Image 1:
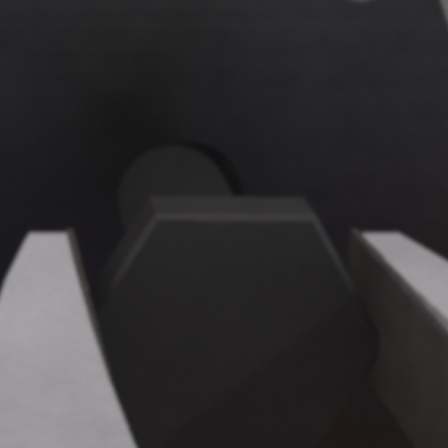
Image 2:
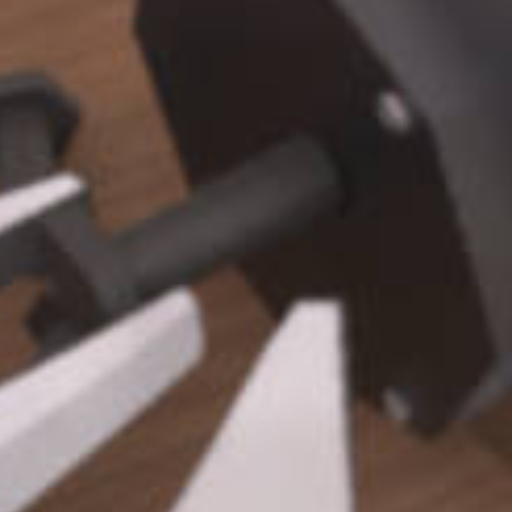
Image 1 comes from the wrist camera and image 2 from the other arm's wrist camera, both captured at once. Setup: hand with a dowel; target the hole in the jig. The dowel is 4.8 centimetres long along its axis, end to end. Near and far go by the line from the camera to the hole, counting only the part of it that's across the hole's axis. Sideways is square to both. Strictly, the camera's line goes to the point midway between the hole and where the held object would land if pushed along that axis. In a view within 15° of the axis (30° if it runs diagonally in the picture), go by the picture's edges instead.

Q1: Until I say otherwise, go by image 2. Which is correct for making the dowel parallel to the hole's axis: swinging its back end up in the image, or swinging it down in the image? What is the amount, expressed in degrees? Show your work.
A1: Tip at x=318, y=170
30 mm back along its center line: x=172, y=249
If it were straight, that would be at x=174, y=250
The difference has a component of 1.6 px up in the image
At about 6.07 px/mm, that's 1.6 / 6.07 = 0.3 mm
Its back end leans asin(0.3 / 30) = 1° that way, so its tip points down in the image
So: Down, 1°
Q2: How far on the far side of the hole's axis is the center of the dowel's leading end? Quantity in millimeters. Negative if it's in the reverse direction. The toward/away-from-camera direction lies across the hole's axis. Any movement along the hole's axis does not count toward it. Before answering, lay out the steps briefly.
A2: Image 2: tip at x=318, y=170, hole at x=325, y=174
Image 1: tip at x=172, y=198, hole at x=184, y=197
Let g be the gap along the axis, d the offset away from image 2's camera, and s the offset downward in image 2
s ≈ -1.2 mm
In image 2 it looks 0.7 mm out along the axis: 0.91 g + 0.41 d = 0.7
In image 1 it looks -1.4 mm across the axis (right is positive): -0.93 d + 0.38 s = -1.4
Solving: g = 0.3 mm, d = 1.0 mm
So: +1.0
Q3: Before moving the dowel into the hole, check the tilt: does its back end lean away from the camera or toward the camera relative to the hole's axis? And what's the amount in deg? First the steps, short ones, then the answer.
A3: If it were straight, the dowel would be seen about 66° from end-on
It's seen about 67° from end-on
Its back end leans 67 - 66 = 1° away from the camera, so its tip points toward the camera
So: Away, 1°
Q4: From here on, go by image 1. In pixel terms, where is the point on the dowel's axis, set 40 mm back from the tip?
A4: x=217, y=314
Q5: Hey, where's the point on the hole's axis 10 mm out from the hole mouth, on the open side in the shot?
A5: x=196, y=221
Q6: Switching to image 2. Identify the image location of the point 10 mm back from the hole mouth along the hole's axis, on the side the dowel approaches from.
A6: x=279, y=200
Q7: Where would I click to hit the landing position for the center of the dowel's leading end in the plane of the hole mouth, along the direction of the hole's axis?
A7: x=320, y=169
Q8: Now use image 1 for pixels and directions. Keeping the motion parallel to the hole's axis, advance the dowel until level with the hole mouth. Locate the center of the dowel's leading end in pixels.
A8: x=172, y=197
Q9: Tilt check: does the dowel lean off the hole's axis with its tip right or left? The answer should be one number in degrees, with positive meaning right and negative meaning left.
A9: +1
